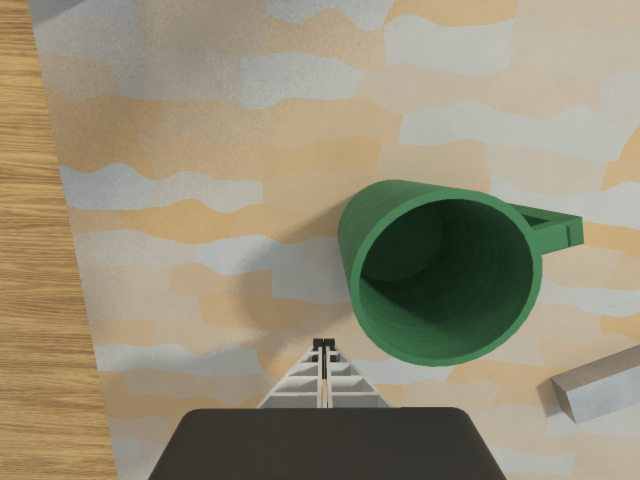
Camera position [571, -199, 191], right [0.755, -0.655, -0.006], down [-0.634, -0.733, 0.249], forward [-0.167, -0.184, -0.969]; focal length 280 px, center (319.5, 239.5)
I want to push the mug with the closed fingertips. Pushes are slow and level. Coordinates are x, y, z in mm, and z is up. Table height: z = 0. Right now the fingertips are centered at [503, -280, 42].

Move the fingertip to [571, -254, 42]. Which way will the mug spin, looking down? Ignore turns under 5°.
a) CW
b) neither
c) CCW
a

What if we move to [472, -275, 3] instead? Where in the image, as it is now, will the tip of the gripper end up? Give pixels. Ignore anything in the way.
[288, 335]

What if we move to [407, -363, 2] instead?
[301, 445]

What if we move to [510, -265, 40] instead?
[315, 322]

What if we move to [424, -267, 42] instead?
[217, 404]
